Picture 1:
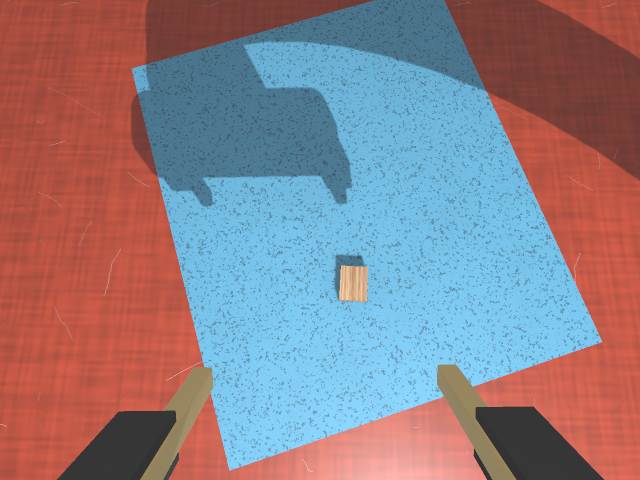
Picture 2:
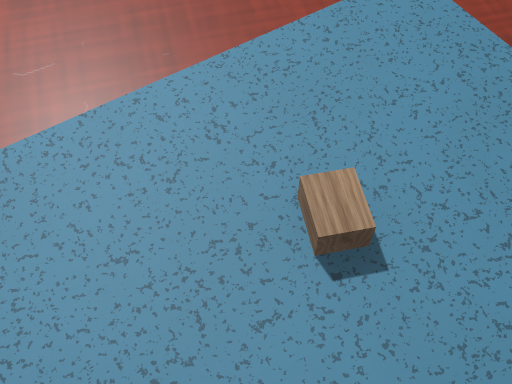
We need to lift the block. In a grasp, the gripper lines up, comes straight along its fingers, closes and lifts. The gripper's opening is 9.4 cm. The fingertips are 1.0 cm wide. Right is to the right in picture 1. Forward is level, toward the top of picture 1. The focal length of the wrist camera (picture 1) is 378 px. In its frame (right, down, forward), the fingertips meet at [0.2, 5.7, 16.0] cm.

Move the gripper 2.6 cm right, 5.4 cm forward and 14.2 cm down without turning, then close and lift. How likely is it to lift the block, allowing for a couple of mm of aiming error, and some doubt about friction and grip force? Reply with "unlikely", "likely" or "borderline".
likely

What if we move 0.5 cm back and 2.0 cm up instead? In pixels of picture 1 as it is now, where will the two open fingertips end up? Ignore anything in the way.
[197, 398] and [453, 395]
